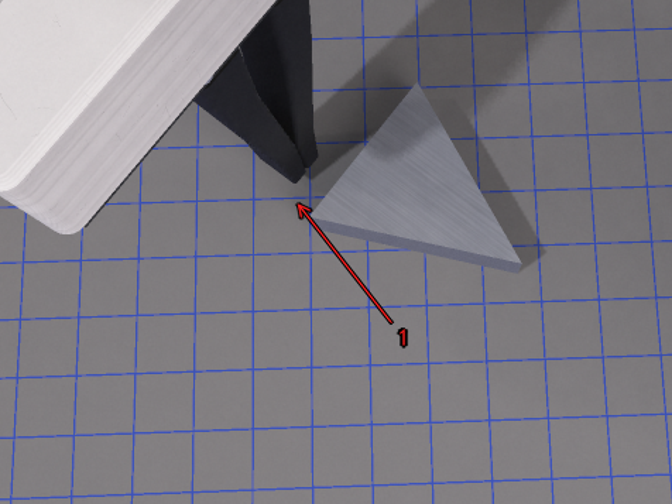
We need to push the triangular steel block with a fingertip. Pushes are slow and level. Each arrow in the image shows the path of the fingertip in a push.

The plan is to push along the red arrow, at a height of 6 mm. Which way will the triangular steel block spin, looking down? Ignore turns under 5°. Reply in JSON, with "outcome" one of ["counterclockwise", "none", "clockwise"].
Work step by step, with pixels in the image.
The push goes from (391, 322) to (298, 205).
In the image, it goes mostly up.
The center of mass is at (416, 193).
The push's line passes left of the center of mass.
Pushing up, left of the center of mass, turns it clockwise.
Answer: {"outcome": "clockwise"}
